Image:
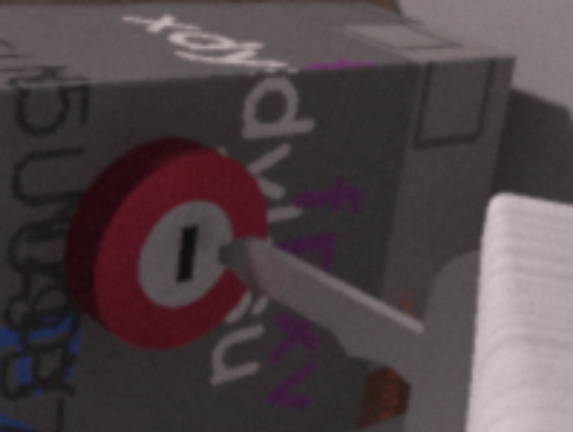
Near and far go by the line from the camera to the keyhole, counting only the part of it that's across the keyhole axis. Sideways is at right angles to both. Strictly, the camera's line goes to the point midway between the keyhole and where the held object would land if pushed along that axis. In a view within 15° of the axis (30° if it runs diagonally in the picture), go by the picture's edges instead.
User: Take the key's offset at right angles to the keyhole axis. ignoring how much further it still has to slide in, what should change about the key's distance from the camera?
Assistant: make it closer

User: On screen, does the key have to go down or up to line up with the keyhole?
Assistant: Down

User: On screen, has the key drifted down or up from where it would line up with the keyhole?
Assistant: Up

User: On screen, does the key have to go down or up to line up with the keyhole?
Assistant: Down
